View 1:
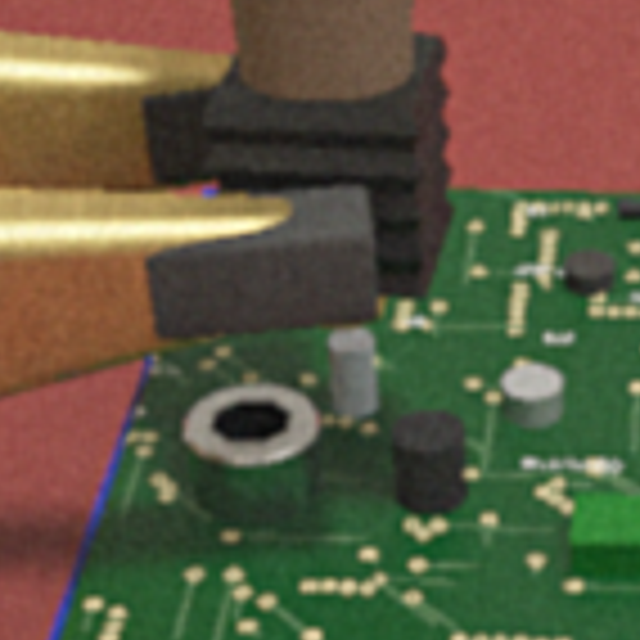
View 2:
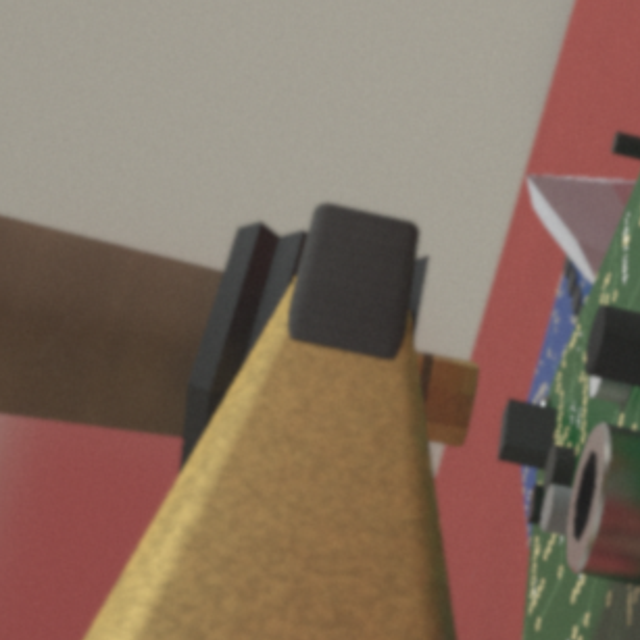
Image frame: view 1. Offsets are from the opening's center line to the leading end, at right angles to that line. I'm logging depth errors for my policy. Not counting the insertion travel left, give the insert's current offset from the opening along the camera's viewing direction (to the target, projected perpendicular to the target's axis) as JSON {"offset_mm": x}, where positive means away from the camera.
{"offset_mm": 1.3}
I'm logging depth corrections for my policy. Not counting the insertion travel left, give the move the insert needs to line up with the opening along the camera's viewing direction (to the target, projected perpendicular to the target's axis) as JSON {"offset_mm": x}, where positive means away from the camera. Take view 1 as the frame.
{"offset_mm": -1.3}
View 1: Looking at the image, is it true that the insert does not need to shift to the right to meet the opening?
Yes
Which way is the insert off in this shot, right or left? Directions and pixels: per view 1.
It's off to the right.
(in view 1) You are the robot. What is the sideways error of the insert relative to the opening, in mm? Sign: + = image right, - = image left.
+10.5 mm
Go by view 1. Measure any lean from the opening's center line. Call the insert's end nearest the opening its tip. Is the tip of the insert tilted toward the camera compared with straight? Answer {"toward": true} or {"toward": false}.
{"toward": true}
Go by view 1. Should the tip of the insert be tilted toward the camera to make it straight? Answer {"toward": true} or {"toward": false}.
{"toward": false}
